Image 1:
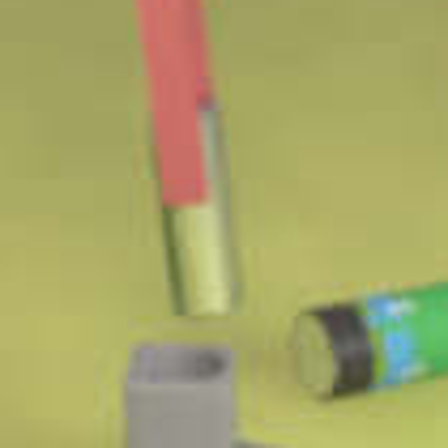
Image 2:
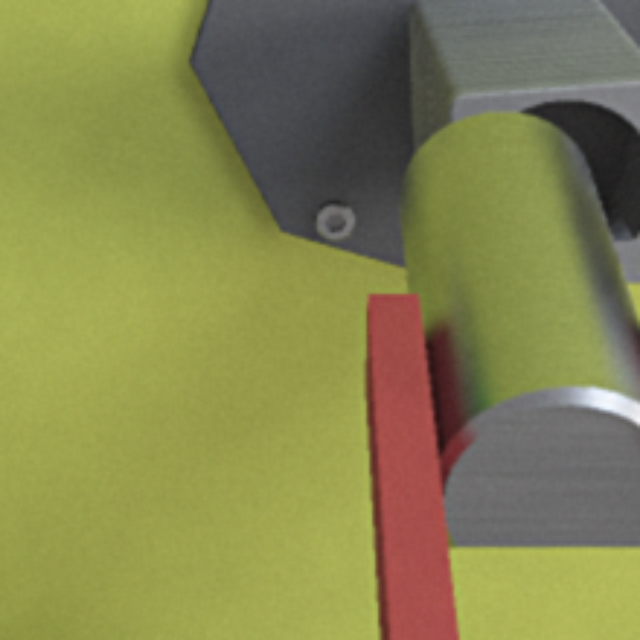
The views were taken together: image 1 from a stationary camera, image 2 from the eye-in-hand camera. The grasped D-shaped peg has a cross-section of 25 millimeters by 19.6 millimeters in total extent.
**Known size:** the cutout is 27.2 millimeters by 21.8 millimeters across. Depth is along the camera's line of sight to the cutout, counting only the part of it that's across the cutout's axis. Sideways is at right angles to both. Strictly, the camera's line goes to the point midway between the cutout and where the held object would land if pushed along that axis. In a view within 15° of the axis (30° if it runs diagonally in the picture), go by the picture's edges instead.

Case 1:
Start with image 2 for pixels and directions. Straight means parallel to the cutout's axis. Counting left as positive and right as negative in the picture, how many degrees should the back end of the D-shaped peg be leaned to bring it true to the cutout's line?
-5°
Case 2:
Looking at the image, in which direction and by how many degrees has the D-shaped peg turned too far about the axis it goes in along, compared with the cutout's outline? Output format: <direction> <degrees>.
clockwise 3
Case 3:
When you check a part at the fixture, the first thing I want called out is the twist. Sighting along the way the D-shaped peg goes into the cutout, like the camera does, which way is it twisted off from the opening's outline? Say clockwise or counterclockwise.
clockwise
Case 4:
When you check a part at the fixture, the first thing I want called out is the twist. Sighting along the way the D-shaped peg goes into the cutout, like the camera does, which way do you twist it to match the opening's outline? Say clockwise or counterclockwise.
counterclockwise
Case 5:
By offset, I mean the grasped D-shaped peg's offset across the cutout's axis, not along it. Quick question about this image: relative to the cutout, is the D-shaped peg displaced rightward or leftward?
It's displaced leftward.
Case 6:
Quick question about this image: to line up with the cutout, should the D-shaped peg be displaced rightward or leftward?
It should be displaced rightward.
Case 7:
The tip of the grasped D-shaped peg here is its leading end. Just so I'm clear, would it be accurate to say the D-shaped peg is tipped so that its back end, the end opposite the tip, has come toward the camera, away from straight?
No
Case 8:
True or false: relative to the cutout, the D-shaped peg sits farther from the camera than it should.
False
